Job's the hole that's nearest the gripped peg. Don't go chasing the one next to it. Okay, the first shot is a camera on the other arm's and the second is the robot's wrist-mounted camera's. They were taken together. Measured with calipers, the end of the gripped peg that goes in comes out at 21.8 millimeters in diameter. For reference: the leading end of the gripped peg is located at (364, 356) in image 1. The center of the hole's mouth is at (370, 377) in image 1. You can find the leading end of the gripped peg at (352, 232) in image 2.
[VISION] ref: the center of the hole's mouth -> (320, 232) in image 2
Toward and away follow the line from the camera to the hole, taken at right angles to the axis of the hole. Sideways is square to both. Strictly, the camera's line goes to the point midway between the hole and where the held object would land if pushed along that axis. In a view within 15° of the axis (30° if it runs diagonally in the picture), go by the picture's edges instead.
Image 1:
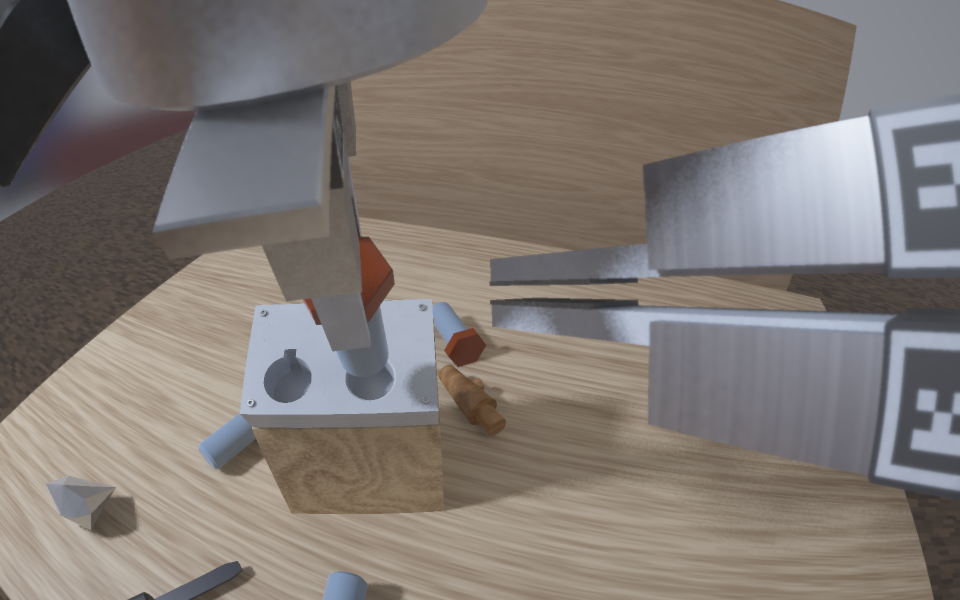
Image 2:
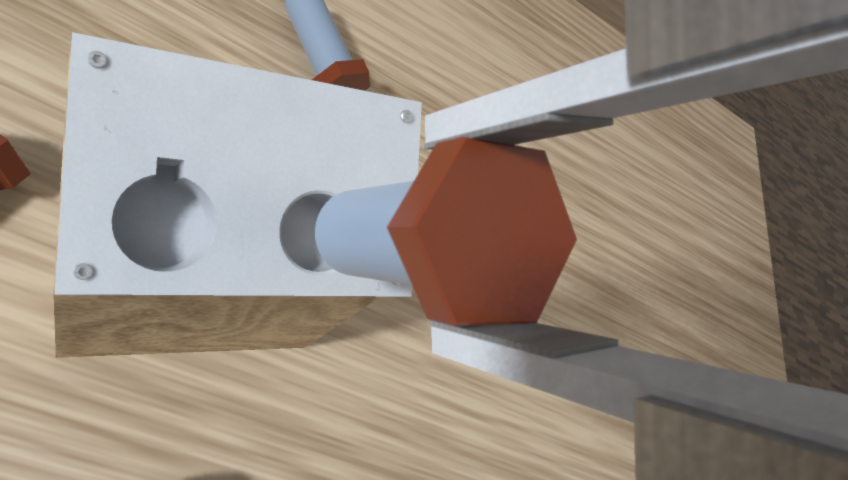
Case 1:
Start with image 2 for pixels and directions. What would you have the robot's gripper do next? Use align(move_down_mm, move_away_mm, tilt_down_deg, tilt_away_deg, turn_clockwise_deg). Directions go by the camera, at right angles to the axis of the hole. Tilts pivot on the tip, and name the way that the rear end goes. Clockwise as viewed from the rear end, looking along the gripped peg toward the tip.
align(0.0, -0.1, 0, 0, 0)
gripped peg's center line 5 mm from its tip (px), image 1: (362, 351)
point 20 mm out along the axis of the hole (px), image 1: (364, 358)
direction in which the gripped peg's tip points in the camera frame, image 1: [-0.08, 0.56, 0.82]
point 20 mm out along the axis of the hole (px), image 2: (348, 232)
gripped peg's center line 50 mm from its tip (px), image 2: (463, 233)
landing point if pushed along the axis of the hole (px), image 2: (321, 232)
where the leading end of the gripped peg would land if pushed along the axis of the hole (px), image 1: (370, 377)
